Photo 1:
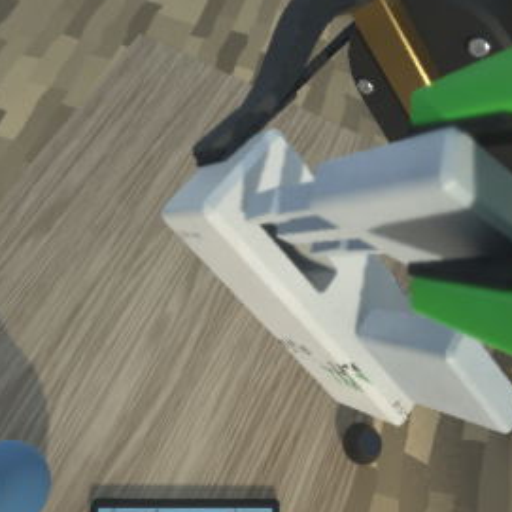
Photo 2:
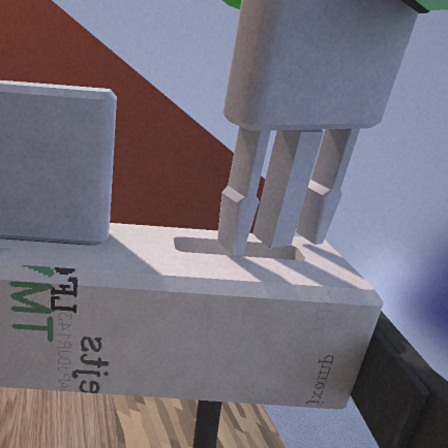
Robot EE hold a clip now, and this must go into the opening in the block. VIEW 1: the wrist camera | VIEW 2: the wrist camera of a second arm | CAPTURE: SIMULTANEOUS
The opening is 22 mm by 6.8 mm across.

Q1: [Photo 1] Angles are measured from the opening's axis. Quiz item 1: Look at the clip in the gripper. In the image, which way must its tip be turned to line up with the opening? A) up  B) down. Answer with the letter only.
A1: A
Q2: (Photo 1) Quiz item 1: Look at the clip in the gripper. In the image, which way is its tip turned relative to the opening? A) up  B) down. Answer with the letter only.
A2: B
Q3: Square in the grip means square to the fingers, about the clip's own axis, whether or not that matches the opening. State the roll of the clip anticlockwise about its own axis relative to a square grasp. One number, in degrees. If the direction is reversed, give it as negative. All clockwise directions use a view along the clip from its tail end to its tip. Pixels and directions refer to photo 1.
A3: -24
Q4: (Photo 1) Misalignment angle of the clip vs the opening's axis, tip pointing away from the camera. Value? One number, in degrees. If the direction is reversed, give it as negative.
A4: -3
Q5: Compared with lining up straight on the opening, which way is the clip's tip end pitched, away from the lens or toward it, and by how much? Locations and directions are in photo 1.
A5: Toward the lens, 3°
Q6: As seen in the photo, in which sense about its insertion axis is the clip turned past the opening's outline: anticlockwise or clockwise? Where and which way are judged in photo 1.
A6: anticlockwise
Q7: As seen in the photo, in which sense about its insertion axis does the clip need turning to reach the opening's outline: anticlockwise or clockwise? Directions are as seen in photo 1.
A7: clockwise
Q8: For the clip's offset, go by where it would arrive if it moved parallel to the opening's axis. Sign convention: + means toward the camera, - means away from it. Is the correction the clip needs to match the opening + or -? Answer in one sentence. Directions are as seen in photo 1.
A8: The correction is -.
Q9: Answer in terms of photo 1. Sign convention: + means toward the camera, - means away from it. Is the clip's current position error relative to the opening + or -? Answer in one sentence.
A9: The error is +.
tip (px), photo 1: (285, 227)
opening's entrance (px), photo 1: (298, 246)
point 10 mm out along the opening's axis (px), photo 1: (332, 246)
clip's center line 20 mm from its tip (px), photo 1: (364, 216)
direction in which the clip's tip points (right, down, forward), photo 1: [-0.59, 0.12, 0.80]
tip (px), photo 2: (270, 242)
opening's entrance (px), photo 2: (237, 248)
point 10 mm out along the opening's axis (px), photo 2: (248, 191)
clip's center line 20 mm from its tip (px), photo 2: (301, 123)
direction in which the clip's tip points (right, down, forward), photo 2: [-0.07, 0.86, 0.50]
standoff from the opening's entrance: 1.5 mm
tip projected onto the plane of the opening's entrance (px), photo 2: (269, 249)
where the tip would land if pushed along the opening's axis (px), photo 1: (281, 227)
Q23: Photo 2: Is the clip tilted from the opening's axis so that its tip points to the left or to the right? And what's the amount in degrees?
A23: 2° left
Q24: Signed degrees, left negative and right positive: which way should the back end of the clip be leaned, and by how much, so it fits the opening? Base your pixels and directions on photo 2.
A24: -2°
